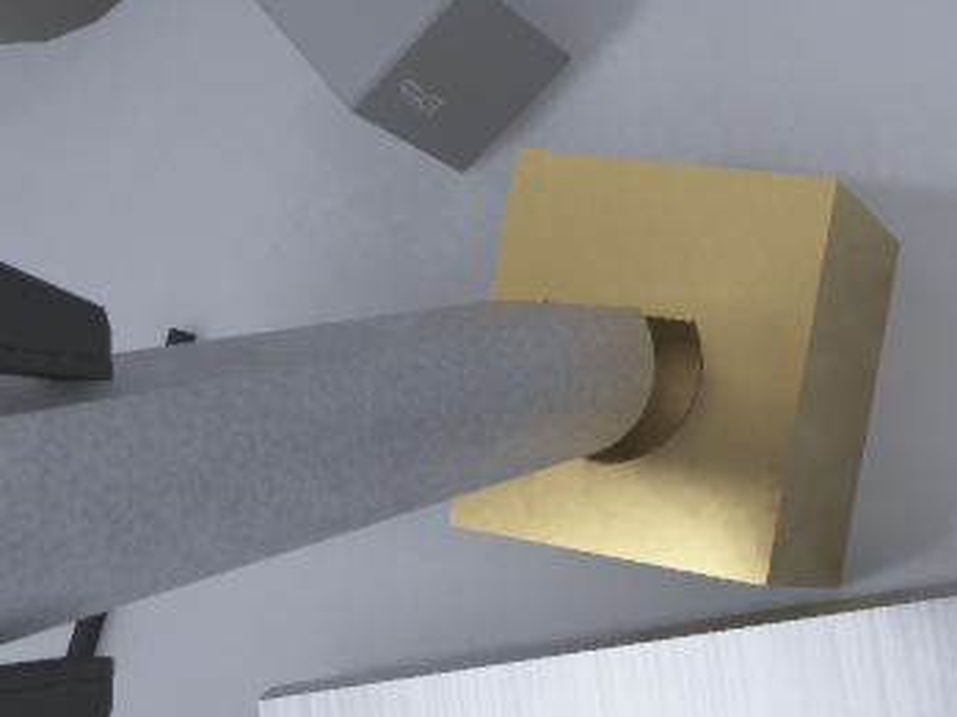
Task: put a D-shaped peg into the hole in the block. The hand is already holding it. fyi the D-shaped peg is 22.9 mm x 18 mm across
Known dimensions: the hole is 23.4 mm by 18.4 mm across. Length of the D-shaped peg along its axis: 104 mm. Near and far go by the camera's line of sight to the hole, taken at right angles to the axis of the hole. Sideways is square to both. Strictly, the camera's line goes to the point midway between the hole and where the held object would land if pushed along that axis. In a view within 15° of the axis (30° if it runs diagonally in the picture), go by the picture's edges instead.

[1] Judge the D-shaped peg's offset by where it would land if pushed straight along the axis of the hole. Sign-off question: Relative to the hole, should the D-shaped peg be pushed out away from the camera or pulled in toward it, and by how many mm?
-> In toward the camera, 1.7 mm

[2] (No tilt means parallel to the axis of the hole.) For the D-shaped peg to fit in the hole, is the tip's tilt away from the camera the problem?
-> No

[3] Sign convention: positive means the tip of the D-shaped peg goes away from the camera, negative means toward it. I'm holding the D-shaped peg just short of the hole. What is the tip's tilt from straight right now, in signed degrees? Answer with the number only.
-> -2

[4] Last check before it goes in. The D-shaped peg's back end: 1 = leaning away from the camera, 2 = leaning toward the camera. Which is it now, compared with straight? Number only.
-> 1

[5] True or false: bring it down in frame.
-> False

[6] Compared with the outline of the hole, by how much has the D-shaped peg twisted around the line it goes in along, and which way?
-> Anticlockwise, 4°.

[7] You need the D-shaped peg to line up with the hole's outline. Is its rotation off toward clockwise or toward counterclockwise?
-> It's off toward counterclockwise.

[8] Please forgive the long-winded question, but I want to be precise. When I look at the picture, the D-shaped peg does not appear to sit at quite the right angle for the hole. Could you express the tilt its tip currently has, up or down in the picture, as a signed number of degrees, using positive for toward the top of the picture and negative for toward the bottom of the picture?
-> +15°

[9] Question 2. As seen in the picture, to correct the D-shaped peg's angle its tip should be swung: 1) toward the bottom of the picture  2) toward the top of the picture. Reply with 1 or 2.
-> 1
